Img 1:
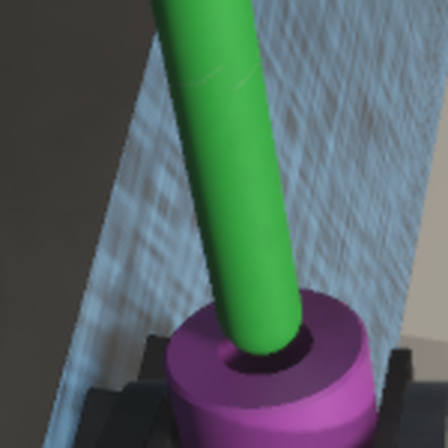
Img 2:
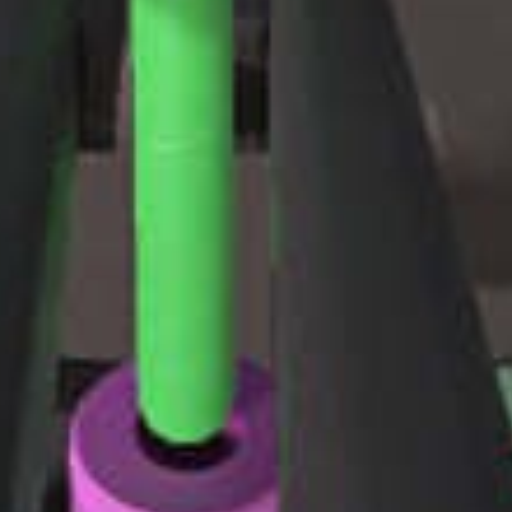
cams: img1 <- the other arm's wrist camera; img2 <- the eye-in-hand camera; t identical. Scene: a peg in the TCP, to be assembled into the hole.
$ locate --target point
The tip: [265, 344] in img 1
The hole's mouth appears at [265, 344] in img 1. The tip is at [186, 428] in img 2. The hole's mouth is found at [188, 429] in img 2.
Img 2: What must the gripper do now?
It's lined up and straight, so slide it straight in.
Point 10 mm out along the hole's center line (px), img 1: [245, 239]
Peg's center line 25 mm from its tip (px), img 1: [211, 55]
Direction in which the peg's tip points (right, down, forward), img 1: [0.02, 0.74, 0.68]
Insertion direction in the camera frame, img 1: [0.02, 0.74, 0.68]
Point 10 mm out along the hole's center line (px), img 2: [187, 305]
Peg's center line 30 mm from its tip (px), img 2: [184, 42]
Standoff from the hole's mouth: 0.2 mm
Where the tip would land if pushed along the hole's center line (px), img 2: [186, 429]
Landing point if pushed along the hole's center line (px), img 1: [265, 345]
